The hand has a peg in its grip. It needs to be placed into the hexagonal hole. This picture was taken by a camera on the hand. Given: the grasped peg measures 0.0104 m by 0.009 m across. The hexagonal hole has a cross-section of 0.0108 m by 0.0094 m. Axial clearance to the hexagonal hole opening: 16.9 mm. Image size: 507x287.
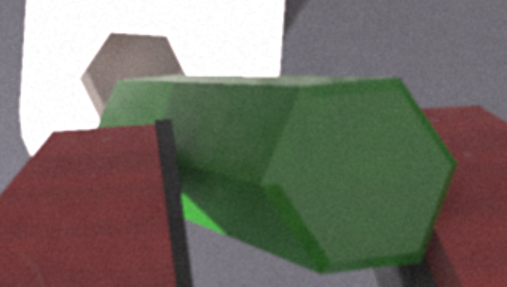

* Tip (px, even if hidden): (151, 133)
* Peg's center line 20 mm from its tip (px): (233, 149)
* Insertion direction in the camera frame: [0.03, -0.03, 1.00]
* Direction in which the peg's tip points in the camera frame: [-0.19, 0.14, 0.97]
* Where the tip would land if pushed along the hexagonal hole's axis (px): (143, 93)

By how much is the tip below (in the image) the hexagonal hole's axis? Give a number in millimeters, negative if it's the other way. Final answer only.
+1.0

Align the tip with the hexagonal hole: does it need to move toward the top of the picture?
Yes

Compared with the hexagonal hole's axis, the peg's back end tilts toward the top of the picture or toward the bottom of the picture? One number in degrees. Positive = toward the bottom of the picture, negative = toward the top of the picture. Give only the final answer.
-10

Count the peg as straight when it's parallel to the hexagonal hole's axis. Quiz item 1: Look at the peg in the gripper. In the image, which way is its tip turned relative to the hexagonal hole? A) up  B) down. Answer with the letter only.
B

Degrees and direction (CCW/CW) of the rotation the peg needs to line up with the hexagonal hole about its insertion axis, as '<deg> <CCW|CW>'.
7 CW

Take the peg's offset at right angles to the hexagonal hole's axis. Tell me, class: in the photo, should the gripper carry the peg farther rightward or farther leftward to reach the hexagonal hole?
It should carry it farther leftward.

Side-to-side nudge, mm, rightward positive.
-0.8 mm

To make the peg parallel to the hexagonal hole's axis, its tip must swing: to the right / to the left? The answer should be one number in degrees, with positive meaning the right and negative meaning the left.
+13

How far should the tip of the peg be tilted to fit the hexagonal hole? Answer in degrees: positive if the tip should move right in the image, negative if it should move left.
+13°
